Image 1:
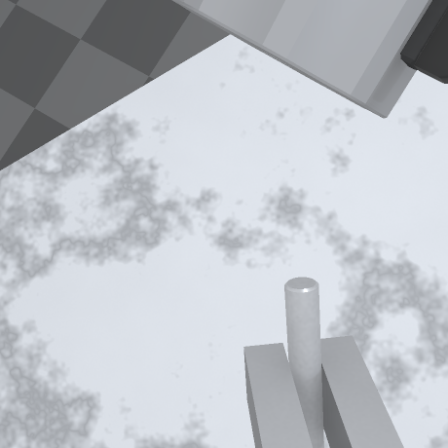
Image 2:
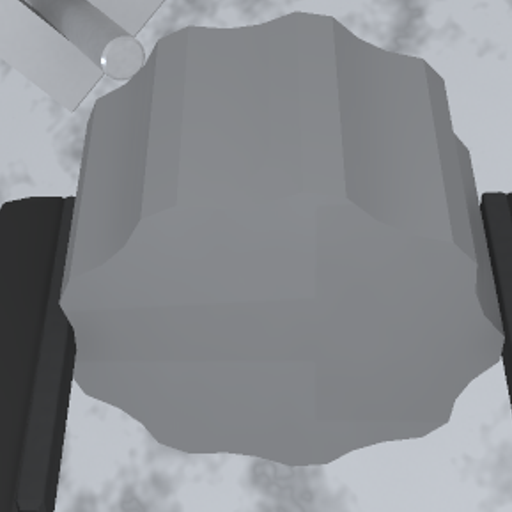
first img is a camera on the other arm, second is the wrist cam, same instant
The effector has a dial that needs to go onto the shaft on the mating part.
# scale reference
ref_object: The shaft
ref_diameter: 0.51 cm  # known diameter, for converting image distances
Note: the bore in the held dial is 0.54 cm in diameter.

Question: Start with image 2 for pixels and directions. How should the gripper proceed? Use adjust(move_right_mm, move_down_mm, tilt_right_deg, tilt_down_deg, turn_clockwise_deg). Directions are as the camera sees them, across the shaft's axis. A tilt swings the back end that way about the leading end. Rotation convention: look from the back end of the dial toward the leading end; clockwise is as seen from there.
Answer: adjust(-2.0, 0.8, 24, -22, 0)
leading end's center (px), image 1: x=275, y=58
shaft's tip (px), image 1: x=301, y=282
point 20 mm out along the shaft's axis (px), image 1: x=295, y=150
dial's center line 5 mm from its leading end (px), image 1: x=294, y=21
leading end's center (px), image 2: x=274, y=157
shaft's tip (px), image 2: x=124, y=59
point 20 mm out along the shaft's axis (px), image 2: x=196, y=121
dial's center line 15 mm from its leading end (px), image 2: x=276, y=296
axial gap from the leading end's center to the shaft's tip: 32.3 mm
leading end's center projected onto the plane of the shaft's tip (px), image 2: x=141, y=50
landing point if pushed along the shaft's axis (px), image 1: x=287, y=281
